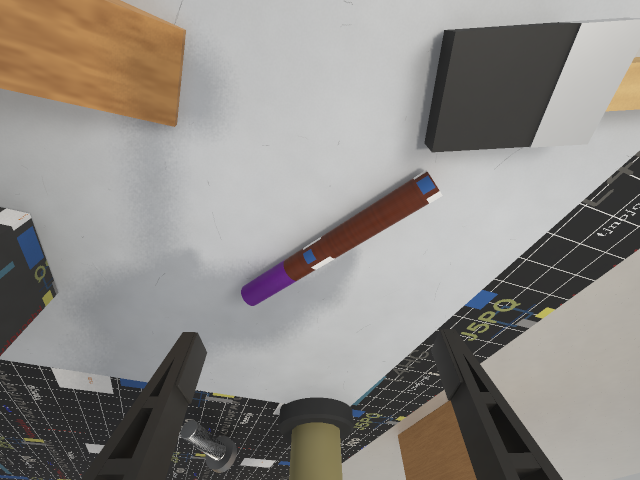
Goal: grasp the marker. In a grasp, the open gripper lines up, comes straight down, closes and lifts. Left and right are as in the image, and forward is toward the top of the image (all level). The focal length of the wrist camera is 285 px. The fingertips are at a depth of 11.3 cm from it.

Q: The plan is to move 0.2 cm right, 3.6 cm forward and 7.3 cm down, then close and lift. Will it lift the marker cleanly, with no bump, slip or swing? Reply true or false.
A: false

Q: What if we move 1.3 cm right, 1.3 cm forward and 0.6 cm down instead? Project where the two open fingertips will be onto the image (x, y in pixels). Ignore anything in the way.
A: [232, 308] and [470, 305]

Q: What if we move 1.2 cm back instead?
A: [210, 358] and [427, 355]
